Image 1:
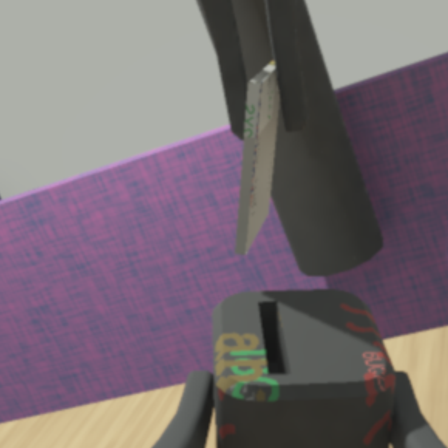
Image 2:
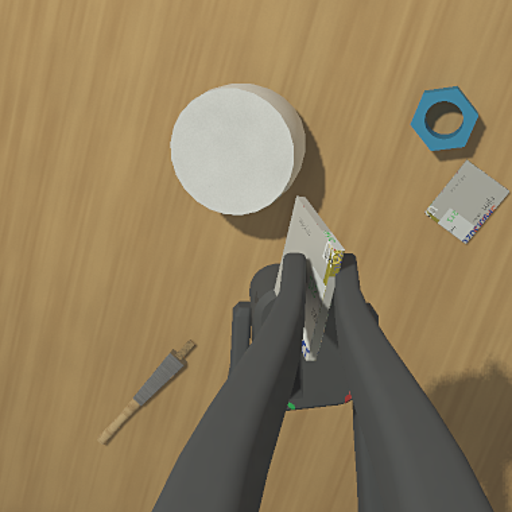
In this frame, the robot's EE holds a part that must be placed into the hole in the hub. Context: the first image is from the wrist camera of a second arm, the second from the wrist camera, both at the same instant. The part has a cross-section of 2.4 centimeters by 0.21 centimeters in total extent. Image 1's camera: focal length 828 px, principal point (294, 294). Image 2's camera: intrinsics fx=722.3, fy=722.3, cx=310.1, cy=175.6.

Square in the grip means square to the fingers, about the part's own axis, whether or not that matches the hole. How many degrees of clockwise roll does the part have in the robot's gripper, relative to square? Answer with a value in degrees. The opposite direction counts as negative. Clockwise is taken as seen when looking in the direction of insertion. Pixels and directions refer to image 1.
+14
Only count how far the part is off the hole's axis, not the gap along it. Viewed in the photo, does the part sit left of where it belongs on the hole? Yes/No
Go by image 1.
Yes
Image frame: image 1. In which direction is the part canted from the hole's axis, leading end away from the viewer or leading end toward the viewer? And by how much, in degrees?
0 degrees
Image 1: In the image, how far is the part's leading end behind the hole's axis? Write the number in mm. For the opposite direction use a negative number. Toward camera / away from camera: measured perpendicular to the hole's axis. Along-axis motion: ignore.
+33.1
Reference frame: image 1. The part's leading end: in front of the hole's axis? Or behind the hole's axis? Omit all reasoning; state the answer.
behind
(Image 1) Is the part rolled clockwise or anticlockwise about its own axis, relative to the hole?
clockwise
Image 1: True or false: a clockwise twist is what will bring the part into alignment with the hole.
False
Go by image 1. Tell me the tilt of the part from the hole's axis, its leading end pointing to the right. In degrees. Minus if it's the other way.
-5
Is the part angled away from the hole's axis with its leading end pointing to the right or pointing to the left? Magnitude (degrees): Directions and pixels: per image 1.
5 degrees left
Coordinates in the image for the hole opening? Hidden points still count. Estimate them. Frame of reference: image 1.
(273, 335)
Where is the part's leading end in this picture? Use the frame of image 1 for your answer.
(252, 233)
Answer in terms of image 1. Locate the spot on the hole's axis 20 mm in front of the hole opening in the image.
(273, 222)
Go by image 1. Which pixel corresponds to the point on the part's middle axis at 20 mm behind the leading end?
(261, 135)
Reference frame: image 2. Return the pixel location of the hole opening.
(295, 356)
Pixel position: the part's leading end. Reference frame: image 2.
(289, 244)
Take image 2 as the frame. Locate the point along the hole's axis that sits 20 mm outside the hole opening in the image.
(307, 402)
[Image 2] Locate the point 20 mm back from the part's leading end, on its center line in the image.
(310, 280)
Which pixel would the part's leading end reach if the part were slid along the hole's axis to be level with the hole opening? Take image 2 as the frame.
(286, 235)
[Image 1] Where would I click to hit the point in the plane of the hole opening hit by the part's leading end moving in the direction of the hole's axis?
(252, 257)
